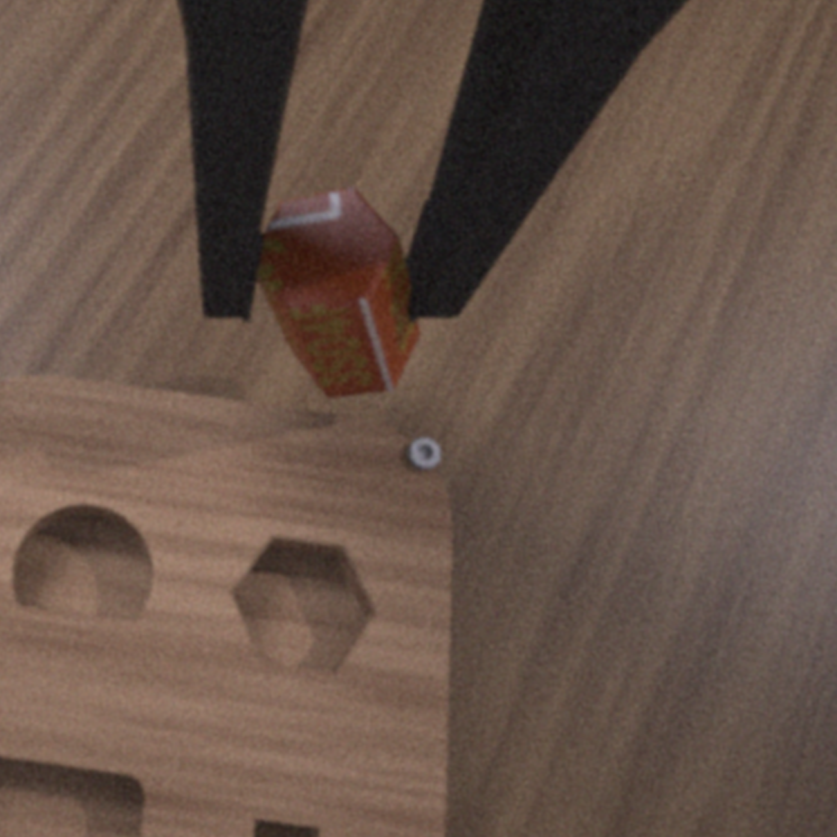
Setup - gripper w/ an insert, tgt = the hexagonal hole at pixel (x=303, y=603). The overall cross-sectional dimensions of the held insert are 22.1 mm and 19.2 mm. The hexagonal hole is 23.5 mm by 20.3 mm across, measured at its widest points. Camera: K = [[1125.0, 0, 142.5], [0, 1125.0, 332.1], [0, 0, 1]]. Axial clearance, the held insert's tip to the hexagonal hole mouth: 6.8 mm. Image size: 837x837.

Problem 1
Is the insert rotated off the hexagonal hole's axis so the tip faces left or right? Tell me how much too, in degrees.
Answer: Right, 19°

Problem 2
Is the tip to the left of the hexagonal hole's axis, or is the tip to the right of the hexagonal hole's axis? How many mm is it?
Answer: Right, 10.2 mm

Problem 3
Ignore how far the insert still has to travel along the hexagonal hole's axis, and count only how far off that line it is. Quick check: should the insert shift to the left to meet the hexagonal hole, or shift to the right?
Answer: It should shift to the left.

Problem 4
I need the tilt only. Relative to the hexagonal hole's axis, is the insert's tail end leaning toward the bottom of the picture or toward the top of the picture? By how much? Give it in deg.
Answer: Up, 2°

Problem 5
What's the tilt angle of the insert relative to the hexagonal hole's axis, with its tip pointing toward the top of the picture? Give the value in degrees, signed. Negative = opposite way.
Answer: -2

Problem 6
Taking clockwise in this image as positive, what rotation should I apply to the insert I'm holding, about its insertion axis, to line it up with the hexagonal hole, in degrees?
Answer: +8°

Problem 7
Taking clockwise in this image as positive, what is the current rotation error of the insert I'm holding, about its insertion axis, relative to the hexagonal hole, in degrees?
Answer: -8°

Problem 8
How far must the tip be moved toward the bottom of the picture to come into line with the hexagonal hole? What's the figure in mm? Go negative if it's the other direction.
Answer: 42.8
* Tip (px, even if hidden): (355, 344)
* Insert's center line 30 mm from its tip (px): (328, 266)
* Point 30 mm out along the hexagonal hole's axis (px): (339, 567)
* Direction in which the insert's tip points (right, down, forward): [0.30, 0.39, 0.87]
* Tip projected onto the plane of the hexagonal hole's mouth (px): (347, 359)
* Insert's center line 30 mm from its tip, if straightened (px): (398, 267)
